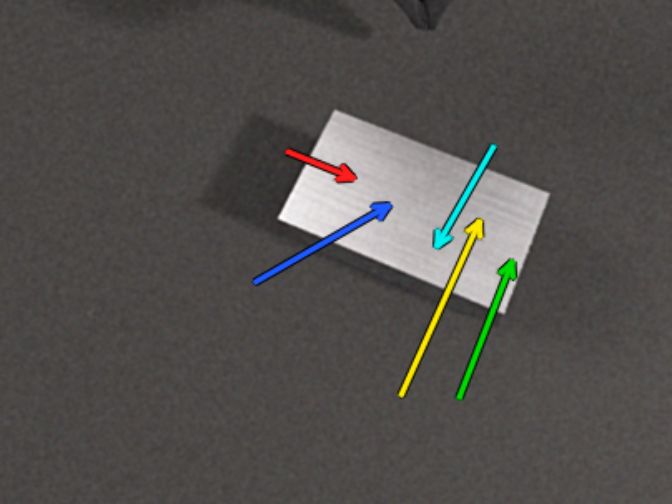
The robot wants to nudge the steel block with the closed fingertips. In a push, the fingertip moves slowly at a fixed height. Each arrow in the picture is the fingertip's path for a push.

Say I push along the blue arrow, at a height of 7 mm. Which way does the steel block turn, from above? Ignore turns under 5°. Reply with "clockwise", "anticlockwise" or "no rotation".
clockwise
